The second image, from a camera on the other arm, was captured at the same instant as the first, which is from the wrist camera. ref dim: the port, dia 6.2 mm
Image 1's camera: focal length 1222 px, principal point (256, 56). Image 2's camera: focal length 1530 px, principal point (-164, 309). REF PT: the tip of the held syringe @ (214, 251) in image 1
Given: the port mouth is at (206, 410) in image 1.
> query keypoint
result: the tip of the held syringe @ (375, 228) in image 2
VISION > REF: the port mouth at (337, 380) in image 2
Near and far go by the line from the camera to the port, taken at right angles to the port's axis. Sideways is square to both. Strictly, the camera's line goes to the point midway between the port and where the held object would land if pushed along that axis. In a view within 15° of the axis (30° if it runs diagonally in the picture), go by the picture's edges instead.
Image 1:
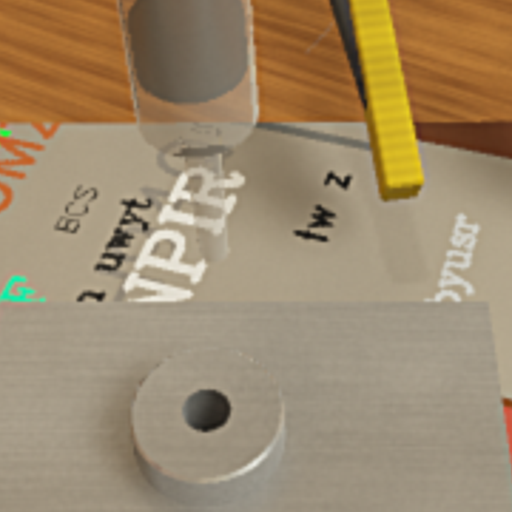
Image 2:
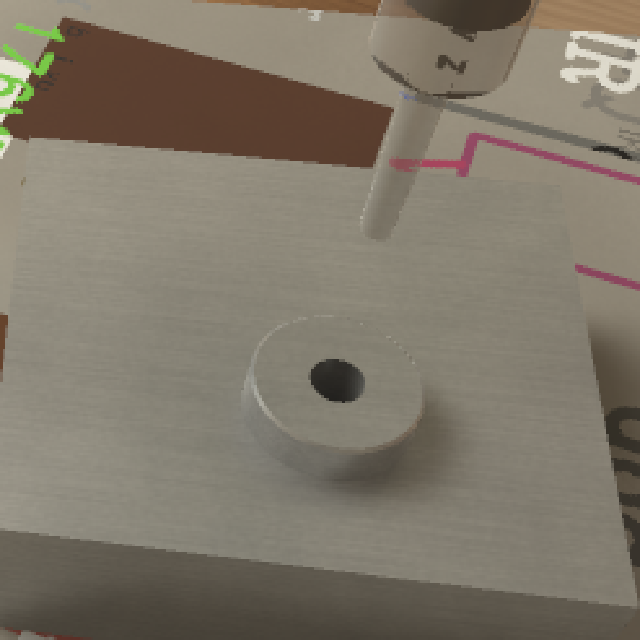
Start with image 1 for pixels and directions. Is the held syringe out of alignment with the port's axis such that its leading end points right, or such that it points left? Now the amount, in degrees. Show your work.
Leading end at (214, 251)
30 mm back along its center line: (190, 53)
If it were straight, that would be at (196, 46)
The difference has a component of 6.4 px left
At about 10.52 px/mm, that's 6.4 / 10.52 = 0.6 mm
Its top leans asin(0.6 / 30) = 1° that way, so its leading end points right
So: right, 1 degree
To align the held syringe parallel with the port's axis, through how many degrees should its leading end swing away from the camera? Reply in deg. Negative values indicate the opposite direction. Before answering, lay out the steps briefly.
If it were straight, the held syringe would be seen about 40° from end-on
It's seen about 38° from end-on
Its top leans 40 - 38 = 2° closer to the camera, so its leading end points farther from the camera
So: -2
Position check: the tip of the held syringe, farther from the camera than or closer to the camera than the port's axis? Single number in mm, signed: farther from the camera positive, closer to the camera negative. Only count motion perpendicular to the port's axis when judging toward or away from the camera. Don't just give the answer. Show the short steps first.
Image 1: leading end at (214, 251), port at (206, 410)
Image 2: leading end at (375, 228), port at (337, 380)
Let g be the gap along the axis, d the offset away from image 1's camera, and s the offset to the right in image 1
s ≈ 2.7 mm
In image 1 it looks 16.8 mm out along the axis: 0.55 g + 0.83 d - 0.01 s = 16.8
In image 2 it looks 15.3 mm out along the axis: 0.64 g - 0.69 d - 0.33 s = 15.3
Solving: g = 27.5 mm, d = 2.0 mm
So: 2.0
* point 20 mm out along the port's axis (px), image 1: (195, 310)
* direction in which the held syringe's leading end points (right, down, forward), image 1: [0.05, 0.73, 0.68]
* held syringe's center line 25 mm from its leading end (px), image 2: (449, 25)
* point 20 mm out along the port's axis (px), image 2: (380, 264)
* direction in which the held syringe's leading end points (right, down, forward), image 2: [0.01, 0.66, 0.75]
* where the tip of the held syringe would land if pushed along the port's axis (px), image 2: (316, 394)
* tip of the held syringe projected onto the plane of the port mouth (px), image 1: (226, 393)
